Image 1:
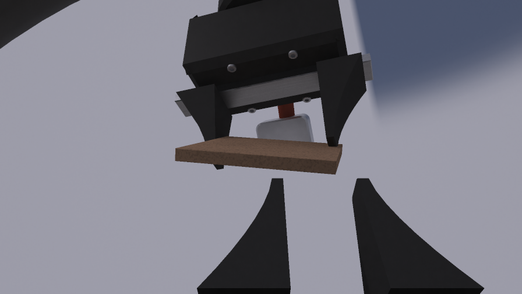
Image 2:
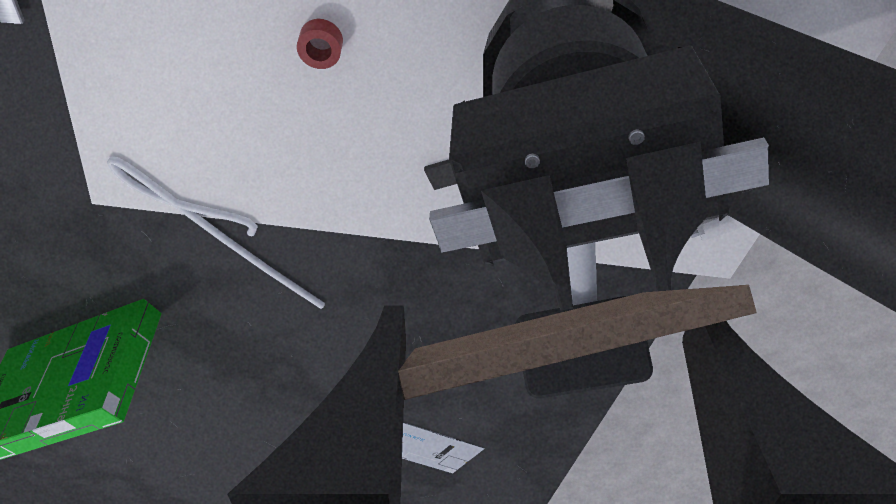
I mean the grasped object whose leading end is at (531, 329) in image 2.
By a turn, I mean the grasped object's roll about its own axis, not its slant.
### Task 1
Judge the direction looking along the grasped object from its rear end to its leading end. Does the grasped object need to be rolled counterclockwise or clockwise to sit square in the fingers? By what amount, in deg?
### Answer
14° clockwise
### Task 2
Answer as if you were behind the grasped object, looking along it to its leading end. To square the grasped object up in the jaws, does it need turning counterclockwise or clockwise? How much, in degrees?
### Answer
14° clockwise
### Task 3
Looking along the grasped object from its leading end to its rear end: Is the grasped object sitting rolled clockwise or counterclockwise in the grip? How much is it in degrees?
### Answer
14° clockwise
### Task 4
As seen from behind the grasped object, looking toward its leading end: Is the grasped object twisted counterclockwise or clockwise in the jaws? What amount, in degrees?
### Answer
14° counterclockwise
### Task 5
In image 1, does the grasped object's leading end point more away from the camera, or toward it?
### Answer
Toward
